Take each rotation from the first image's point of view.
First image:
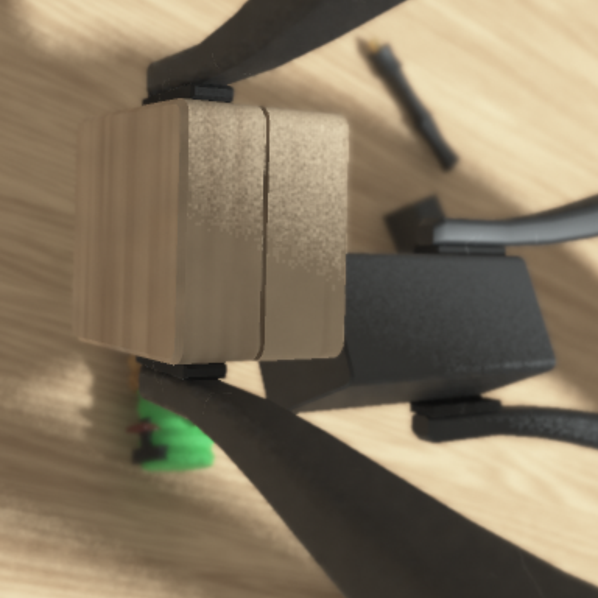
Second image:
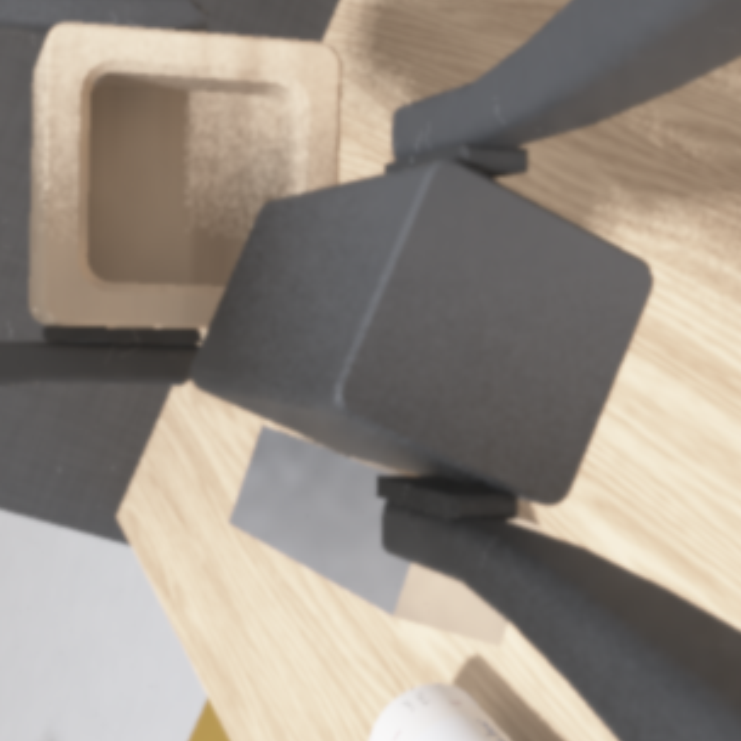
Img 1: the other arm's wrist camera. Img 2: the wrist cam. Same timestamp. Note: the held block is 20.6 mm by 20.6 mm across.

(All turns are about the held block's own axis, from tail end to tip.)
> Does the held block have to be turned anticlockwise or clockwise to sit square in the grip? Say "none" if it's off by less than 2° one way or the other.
clockwise
